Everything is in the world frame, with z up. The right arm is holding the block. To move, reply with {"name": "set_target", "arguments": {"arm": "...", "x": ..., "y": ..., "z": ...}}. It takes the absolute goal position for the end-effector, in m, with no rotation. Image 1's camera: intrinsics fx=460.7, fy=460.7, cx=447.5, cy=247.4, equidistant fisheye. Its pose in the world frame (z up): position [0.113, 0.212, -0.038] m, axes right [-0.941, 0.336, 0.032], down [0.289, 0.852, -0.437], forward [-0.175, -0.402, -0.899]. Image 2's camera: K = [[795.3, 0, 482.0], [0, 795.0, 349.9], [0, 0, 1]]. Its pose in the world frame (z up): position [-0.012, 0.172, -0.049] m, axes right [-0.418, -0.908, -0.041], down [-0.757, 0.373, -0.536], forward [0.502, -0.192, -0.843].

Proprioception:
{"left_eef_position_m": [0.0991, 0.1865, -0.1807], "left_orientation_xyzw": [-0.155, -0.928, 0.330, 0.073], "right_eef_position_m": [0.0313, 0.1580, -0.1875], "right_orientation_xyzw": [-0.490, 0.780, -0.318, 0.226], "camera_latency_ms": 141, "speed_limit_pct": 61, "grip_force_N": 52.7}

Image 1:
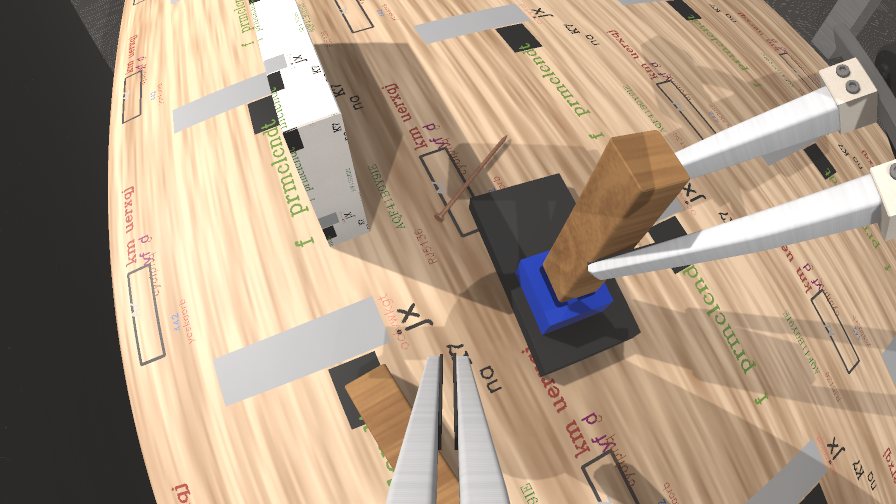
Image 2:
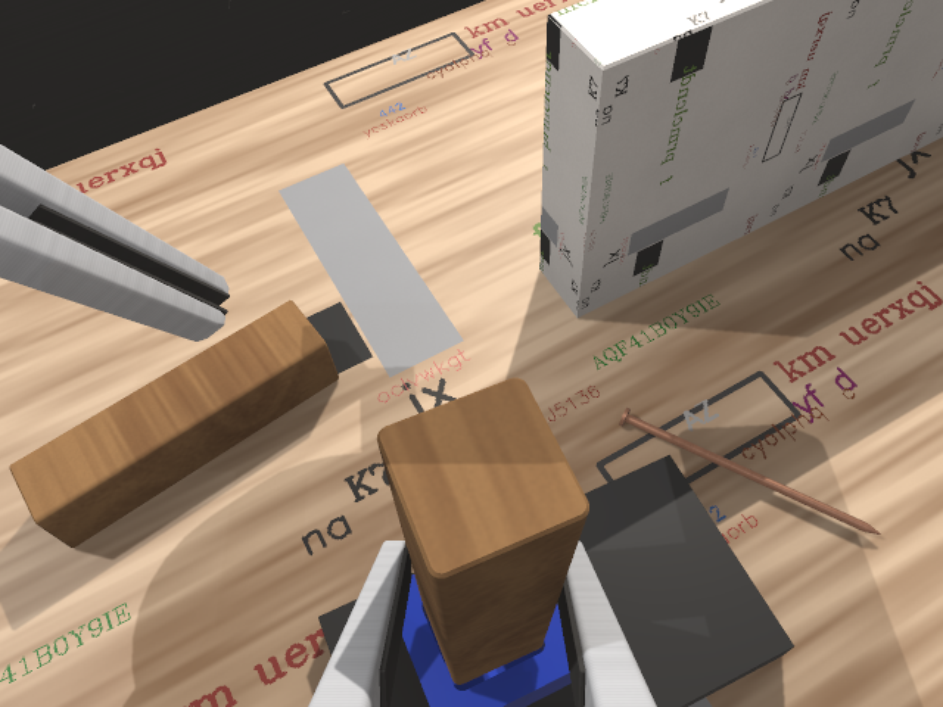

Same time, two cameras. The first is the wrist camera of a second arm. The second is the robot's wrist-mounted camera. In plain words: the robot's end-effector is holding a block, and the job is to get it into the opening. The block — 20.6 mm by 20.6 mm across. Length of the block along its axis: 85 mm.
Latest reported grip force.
52.7 N

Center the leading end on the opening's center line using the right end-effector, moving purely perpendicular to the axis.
{"name": "set_target", "arguments": {"arm": "right", "x": 0.0313, "y": 0.1580, "z": -0.1875}}
